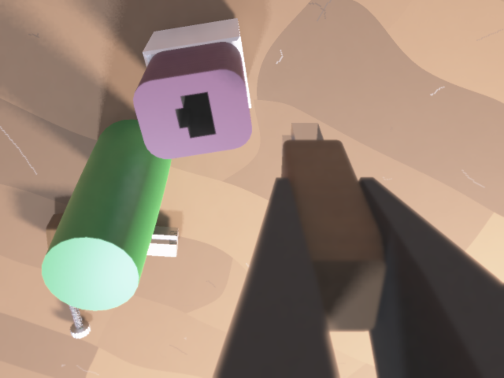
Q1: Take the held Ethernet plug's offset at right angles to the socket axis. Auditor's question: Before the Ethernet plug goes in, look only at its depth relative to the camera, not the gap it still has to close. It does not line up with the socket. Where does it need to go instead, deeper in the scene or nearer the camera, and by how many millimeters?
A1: Nearer the camera, 6.3 mm
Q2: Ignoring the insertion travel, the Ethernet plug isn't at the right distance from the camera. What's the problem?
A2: It's too far from the camera.
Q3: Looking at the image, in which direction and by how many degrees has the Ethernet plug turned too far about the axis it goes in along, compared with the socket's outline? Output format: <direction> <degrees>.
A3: clockwise 9
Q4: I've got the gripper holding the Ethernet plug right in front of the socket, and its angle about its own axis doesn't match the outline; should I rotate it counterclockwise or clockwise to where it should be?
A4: Rotate it 9° counterclockwise.
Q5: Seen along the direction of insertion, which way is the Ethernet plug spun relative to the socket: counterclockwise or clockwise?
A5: It's spun clockwise.
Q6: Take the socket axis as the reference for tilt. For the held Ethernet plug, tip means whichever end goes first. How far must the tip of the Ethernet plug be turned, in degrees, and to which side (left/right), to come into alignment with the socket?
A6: 2 degrees, left
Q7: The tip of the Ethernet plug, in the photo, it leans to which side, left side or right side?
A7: right
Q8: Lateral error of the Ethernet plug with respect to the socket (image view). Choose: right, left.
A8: Right
